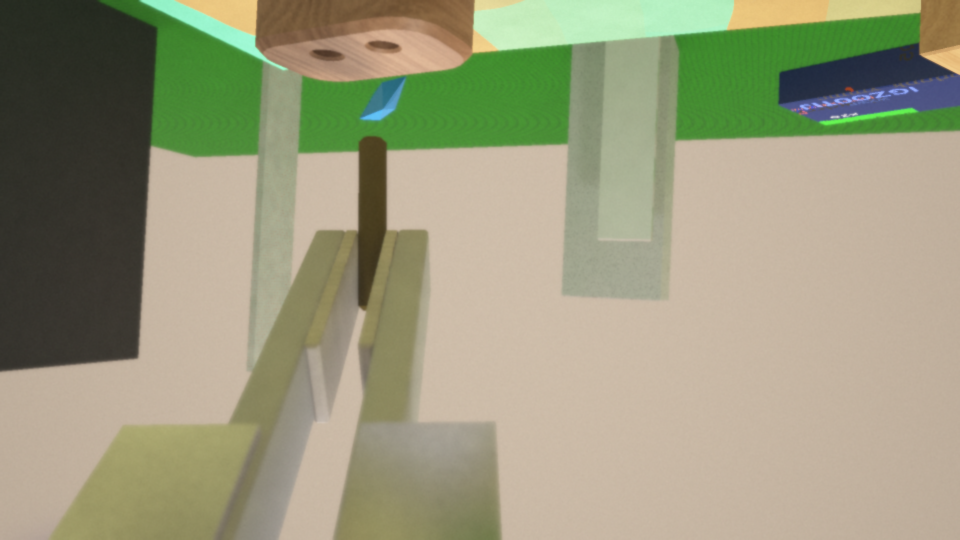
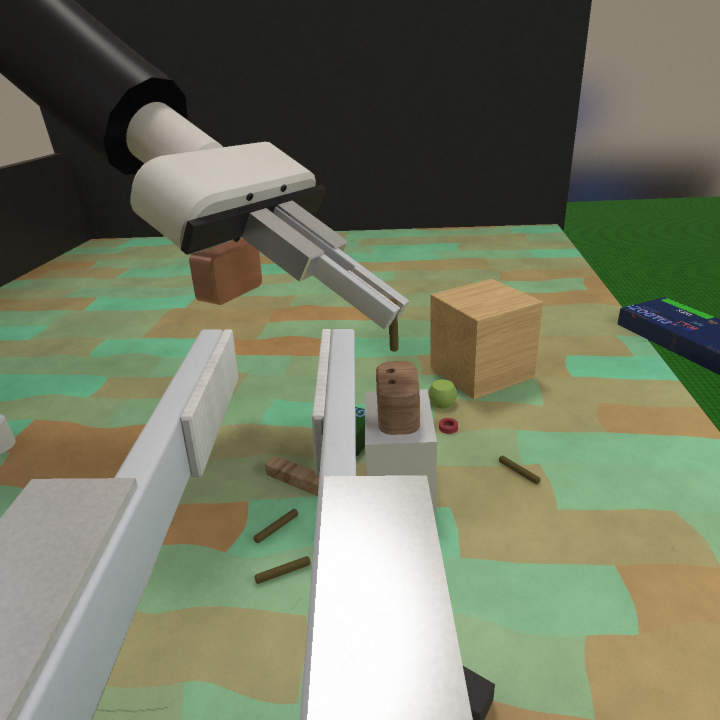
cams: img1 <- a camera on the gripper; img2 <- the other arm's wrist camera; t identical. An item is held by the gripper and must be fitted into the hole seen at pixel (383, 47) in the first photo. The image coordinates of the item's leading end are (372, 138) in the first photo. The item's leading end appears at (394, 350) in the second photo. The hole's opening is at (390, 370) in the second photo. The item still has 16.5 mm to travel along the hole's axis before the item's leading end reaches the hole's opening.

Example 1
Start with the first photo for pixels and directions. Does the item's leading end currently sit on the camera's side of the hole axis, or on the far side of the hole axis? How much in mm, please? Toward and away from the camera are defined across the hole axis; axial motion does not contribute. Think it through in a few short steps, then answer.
The first photo: leading end at (372, 138), hole at (383, 47)
The second photo: leading end at (394, 350), hole at (390, 370)
Let g be the gap along the axis, d the offset away from the first photo's camera, and s the offset to the right in the first photo
s ≈ -1.2 mm
In the first photo it looks 17.1 mm out along the axis: 0.95 g + 0.32 d = 17.1
In the second photo it looks 3.1 mm across the axis (right is positive): 0.81 d + 0.59 s = 3.1
Solving: g = 16.4 mm, d = 4.7 mm
=> 4.7 mm to the far side
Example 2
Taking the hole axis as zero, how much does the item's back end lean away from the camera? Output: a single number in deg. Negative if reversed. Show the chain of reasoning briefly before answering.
If it were straight, the item would be seen about 78° from end-on
It's seen about 76° from end-on
Its back end leans 78 - 76 = 2° towards the camera, so its leading end points away from the camera
=> -2
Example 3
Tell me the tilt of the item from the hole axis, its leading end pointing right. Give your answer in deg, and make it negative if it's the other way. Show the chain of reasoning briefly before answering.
Leading end at (372, 138)
20 mm back along its center line: (372, 240)
If it were straight, that would be at (367, 240)
The difference has a component of 5.1 px right
At about 5.21 px/mm, that's 5.1 / 5.21 = 1.0 mm
Its back end leans asin(1.0 / 20) = 3° that way, so its leading end points left
=> -3
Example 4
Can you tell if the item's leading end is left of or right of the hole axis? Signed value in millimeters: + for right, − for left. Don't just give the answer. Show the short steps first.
Leading end at (372, 138), hole at (383, 47)
Gap along the axis ≈ 16.5 mm
Pushed straight in, it lands at (376, 54)
Its miss has a component of 6.1 px left
Scale that way ≈ 5.25 px/mm
Offset = 6.1 / 5.25 = 1.2 mm
=> -1.2
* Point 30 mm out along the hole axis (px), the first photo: (375, 204)
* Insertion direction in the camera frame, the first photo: [0.05, -1.00, 0.02]
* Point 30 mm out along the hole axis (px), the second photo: (388, 328)
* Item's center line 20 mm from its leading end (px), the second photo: (393, 321)
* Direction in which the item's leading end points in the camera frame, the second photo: [0.06, 0.90, 0.43]
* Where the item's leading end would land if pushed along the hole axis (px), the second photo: (395, 373)
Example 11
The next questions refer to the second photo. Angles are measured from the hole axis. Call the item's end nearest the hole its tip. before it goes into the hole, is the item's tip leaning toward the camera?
yes
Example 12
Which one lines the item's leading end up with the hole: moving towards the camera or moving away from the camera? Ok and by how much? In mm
3.7 mm away
